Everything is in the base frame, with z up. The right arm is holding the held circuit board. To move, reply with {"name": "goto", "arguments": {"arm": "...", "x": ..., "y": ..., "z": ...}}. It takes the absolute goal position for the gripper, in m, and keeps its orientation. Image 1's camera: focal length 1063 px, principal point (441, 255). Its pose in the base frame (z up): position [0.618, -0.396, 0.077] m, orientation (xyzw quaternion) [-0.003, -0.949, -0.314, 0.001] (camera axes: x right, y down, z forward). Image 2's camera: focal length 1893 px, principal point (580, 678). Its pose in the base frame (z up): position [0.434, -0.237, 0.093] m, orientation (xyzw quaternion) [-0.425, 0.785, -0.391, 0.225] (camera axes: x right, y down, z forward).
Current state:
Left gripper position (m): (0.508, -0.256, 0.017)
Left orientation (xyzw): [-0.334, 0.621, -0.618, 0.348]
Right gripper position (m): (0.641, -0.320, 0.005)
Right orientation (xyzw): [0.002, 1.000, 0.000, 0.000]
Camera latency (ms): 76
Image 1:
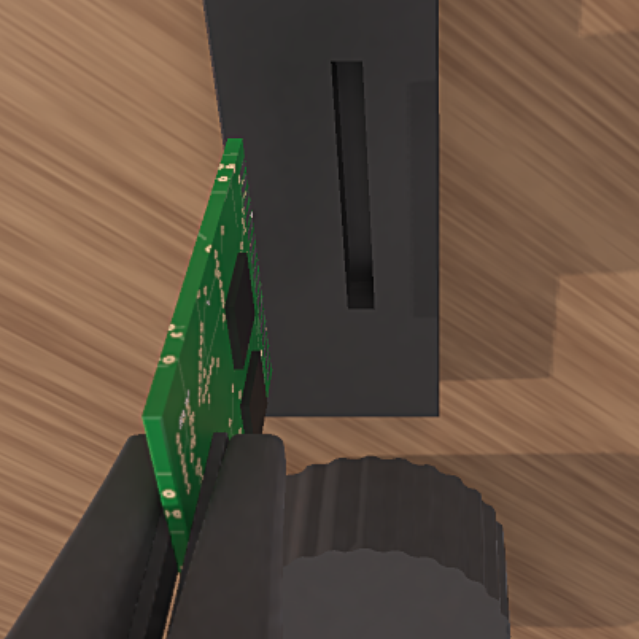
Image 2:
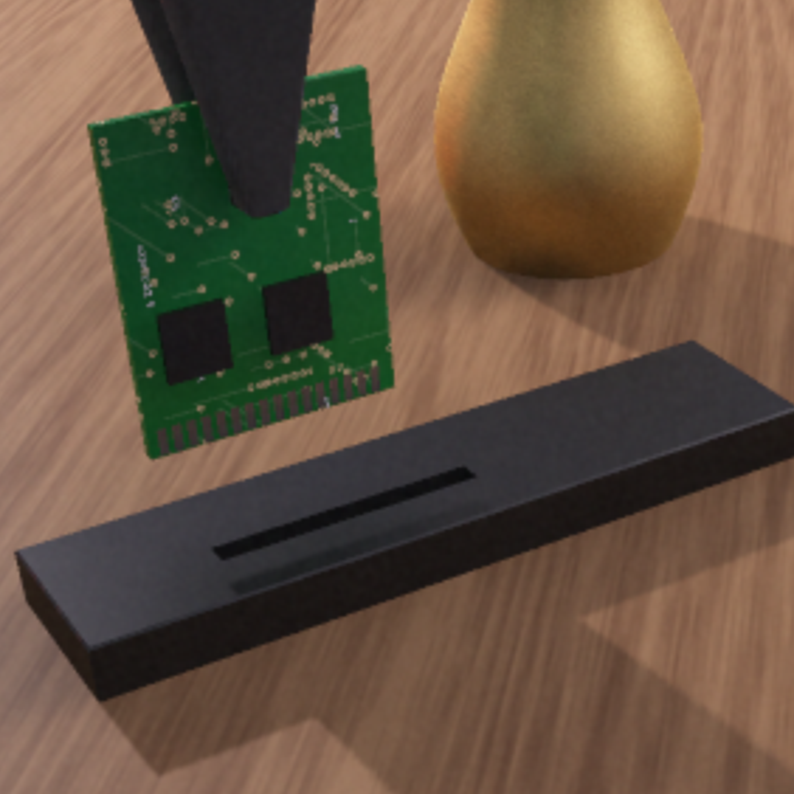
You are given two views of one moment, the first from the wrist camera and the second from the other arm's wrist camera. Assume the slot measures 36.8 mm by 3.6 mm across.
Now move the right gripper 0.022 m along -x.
{"name": "goto", "arguments": {"arm": "right", "x": 0.619, "y": -0.320, "z": 0.005}}
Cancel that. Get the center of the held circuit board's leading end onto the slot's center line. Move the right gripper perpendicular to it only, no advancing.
{"name": "goto", "arguments": {"arm": "right", "x": 0.629, "y": -0.324, "z": 0.005}}
